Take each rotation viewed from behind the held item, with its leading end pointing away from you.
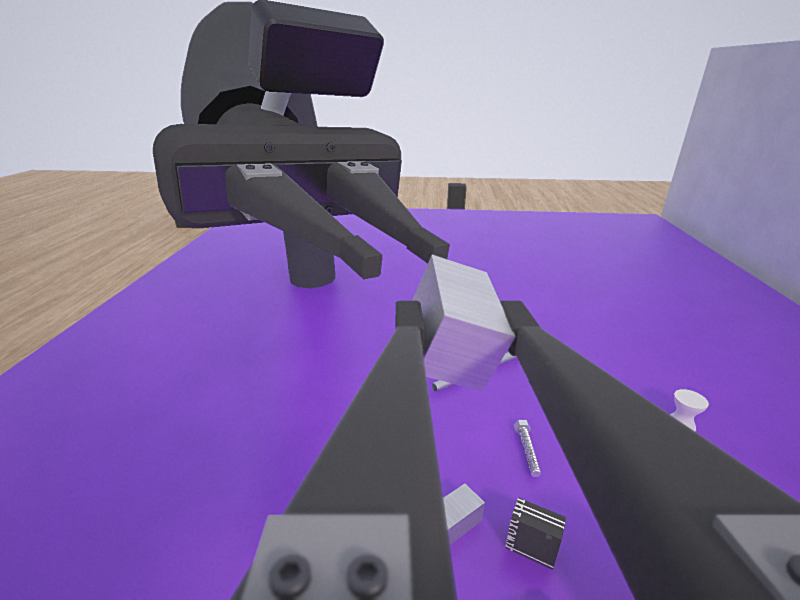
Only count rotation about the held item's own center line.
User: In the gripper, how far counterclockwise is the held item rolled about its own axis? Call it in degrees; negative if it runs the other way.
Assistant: -19
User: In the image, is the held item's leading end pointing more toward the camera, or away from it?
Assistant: Away
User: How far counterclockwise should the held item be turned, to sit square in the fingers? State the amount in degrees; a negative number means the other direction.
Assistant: 19
